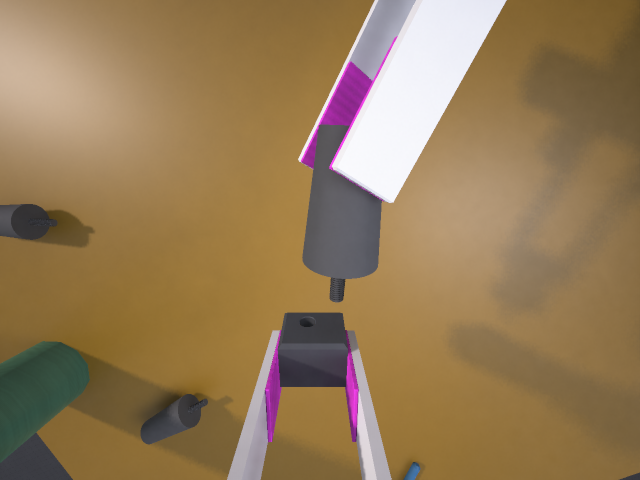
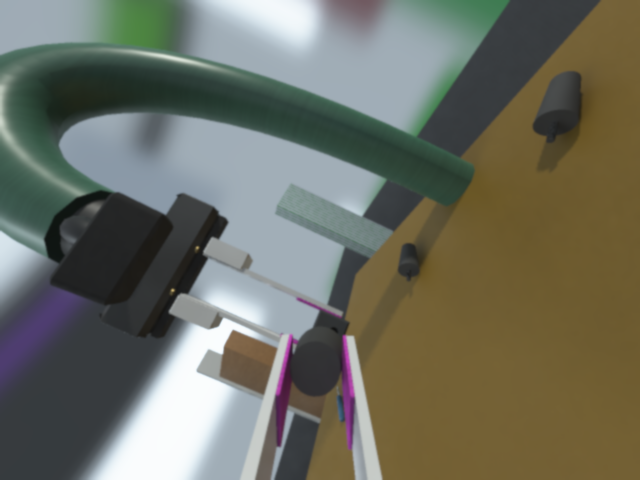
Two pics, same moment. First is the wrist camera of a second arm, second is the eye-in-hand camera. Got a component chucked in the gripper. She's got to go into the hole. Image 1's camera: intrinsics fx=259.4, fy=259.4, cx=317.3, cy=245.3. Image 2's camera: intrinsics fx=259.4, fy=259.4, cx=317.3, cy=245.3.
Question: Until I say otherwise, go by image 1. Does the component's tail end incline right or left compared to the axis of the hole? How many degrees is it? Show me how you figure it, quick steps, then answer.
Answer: Leading end at [336, 298]
30 mm back along its center line: [342, 230]
If it were straight, that would be at [338, 228]
The difference has a component of 3.9 px right
At about 2.72 px/mm, that's 3.9 / 2.72 = 1.4 mm
Its tail end leans asin(1.4 / 30) = 3° that way, so its leading end points left
Final answer: 3° right
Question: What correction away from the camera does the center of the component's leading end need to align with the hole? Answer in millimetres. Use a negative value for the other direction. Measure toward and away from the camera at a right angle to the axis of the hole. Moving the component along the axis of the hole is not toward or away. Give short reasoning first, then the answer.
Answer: Leading end at [336, 298], hole at [307, 321]
Gap along the axis ≈ 14.9 mm
Pushed straight in, it lands at [335, 328]
Its miss has a component of 6.3 px closer to the camera
Scale that way ≈ 1.46 px/mm
Offset = 6.3 / 1.46 = 4.3 mm
Final answer: 4.3
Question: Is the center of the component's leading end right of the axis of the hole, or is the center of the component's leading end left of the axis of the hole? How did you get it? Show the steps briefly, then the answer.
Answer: Leading end at [336, 298], hole at [307, 321]
Gap along the axis ≈ 14.9 mm
Pushed straight in, it lands at [335, 328]
Its miss has a component of 28.0 px right
Scale that way ≈ 2.27 px/mm
Offset = 28.0 / 2.27 = 12.3 mm
Final answer: right
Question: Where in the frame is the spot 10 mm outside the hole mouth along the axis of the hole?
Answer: [307, 302]
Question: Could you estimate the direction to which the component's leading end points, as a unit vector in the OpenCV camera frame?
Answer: [-0.05, 0.92, 0.40]
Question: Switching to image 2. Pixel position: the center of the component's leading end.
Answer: [321, 348]
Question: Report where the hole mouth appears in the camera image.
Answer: [333, 332]
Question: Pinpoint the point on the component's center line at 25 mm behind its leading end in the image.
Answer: [319, 354]
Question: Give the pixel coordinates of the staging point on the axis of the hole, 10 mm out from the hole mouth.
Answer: [334, 333]
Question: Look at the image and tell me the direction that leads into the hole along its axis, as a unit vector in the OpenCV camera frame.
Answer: [0.00, 0.29, 0.96]
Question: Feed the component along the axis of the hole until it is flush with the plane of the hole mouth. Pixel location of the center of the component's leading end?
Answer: [321, 346]
